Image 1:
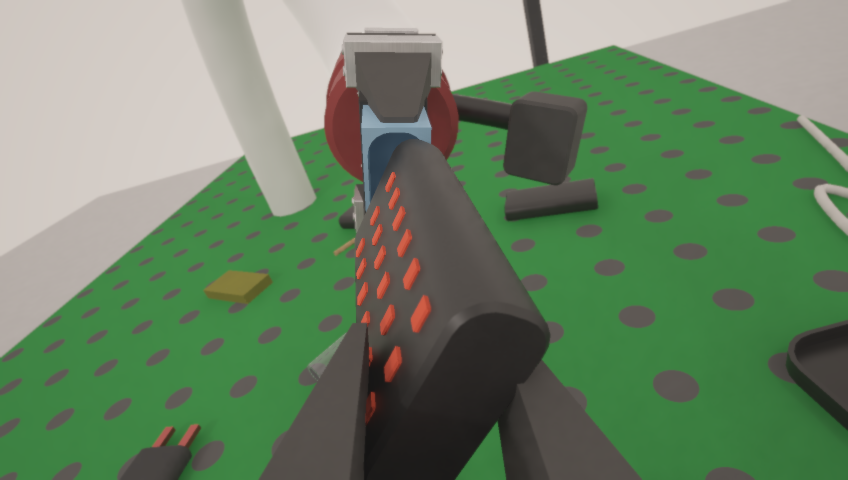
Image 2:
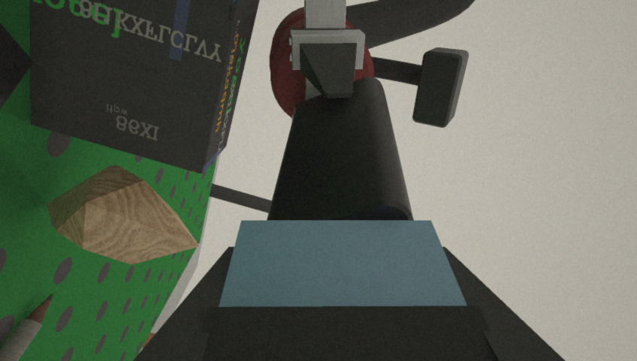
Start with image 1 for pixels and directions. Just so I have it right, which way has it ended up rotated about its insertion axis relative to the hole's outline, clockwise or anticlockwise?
Clockwise
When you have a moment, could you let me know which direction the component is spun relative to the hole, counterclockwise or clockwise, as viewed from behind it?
Clockwise
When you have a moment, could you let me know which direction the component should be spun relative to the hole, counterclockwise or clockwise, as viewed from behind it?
Counterclockwise
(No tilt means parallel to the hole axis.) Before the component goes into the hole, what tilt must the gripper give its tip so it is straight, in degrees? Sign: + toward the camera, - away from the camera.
+3.9°
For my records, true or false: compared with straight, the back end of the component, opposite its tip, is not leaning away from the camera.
True
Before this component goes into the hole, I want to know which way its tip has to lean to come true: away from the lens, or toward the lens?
Toward the lens
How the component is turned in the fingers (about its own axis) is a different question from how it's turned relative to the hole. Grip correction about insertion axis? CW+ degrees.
-24.4°
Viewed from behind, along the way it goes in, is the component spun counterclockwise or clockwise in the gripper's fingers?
clockwise
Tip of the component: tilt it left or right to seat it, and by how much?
Right by 3.1°
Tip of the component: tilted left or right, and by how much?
Left by 3.1°
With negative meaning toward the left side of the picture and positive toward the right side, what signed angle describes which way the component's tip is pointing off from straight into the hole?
-3.1°
